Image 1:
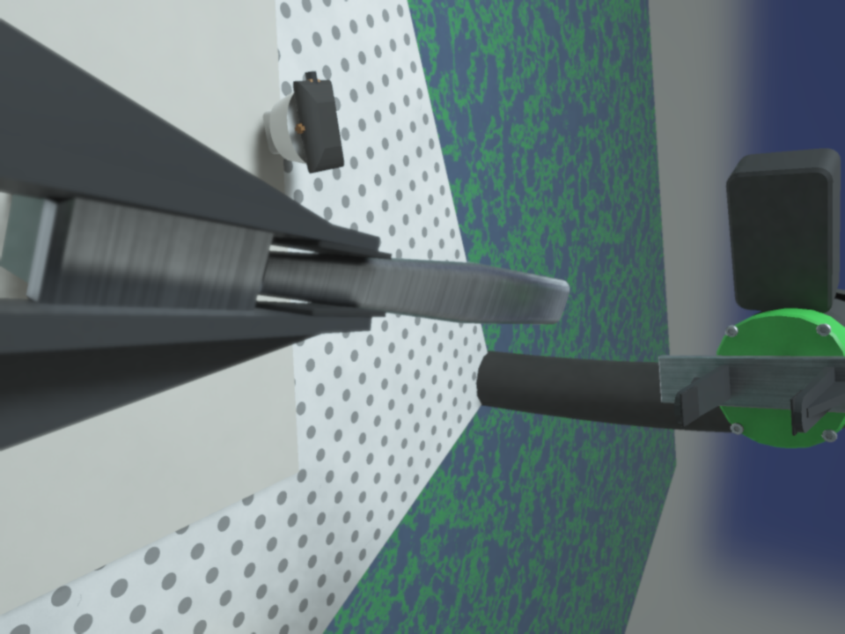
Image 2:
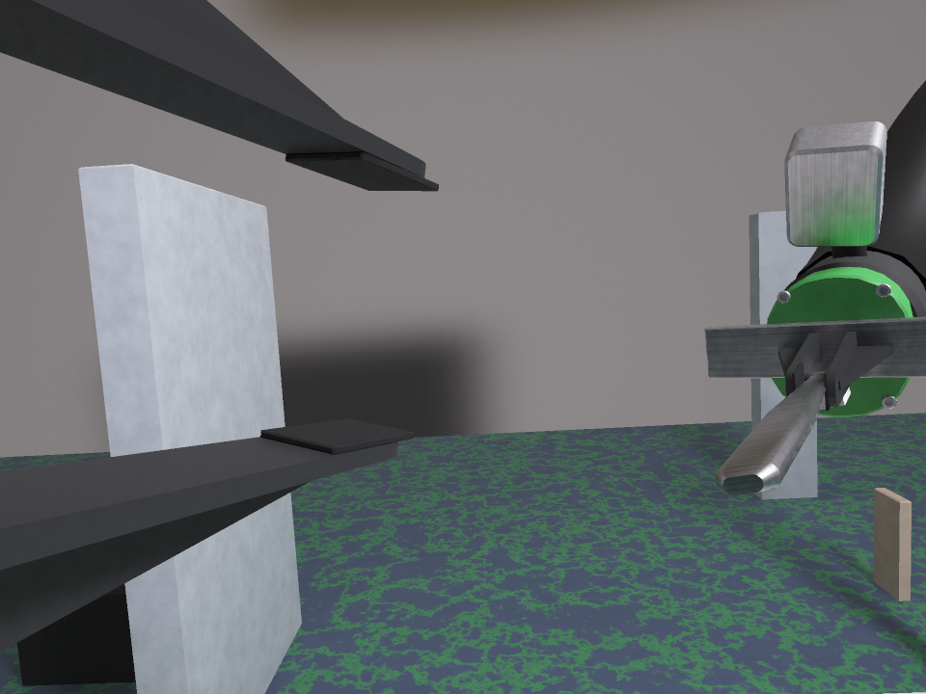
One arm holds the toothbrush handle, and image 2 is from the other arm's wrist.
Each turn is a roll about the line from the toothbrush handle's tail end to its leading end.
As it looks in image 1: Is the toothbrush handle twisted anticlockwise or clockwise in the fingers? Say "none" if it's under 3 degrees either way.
clockwise
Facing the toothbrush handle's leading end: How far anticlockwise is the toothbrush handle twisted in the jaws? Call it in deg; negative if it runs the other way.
13
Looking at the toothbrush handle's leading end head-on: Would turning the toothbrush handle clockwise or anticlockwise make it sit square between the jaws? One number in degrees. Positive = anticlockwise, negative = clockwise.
-13
